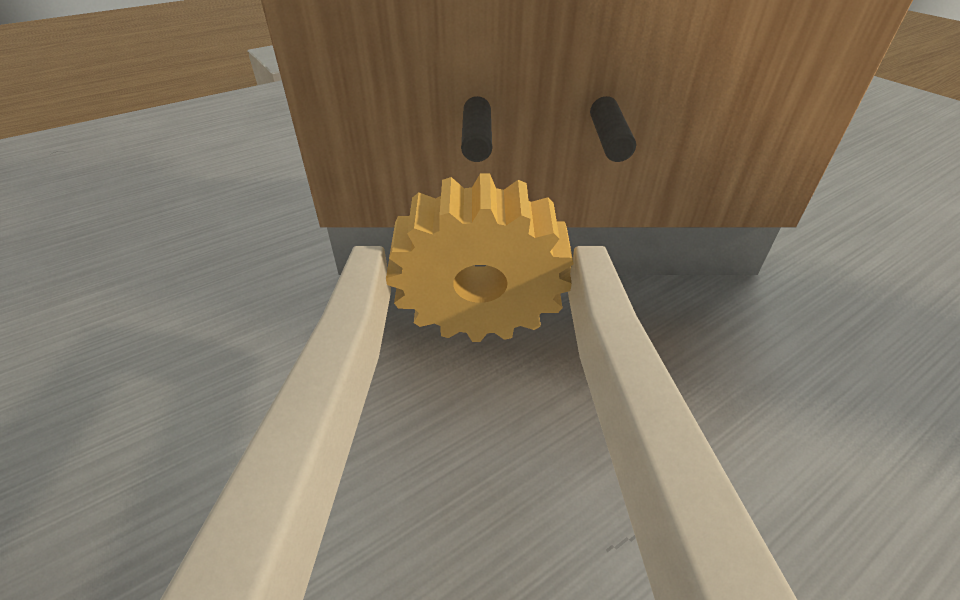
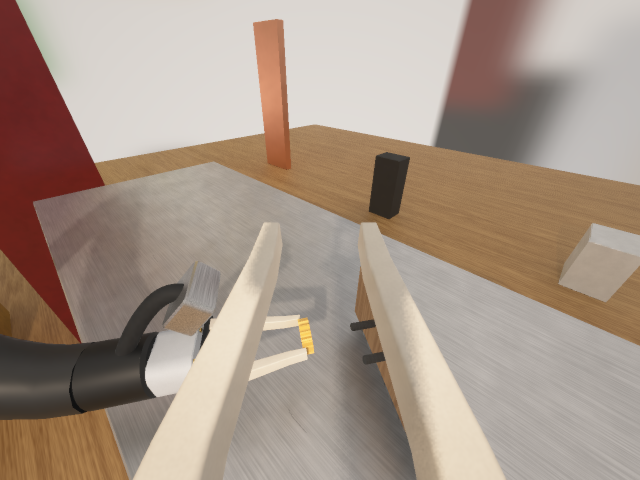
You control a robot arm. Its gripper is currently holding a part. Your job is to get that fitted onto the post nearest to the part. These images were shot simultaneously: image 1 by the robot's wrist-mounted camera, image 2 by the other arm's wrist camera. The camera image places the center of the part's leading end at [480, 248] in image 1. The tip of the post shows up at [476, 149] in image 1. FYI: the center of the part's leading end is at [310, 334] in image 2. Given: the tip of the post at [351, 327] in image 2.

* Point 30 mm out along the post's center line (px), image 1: [476, 213]
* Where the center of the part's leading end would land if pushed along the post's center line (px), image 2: [351, 327]
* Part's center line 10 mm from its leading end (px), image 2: [300, 337]
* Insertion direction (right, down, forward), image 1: [0.00, -0.68, 0.73]
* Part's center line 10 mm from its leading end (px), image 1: [480, 283]
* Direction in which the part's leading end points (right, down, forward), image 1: [0.00, -0.74, 0.68]
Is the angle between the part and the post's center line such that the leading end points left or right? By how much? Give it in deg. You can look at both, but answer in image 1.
0°
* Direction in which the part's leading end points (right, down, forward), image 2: [0.97, -0.18, 0.14]
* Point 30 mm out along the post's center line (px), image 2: [323, 332]
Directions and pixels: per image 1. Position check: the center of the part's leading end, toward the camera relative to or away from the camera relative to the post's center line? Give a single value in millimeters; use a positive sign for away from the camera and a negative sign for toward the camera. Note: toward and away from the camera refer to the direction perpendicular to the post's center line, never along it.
-0.2
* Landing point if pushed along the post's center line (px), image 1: [480, 148]
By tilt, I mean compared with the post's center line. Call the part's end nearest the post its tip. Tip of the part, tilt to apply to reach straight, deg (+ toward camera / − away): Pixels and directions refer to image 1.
-4°
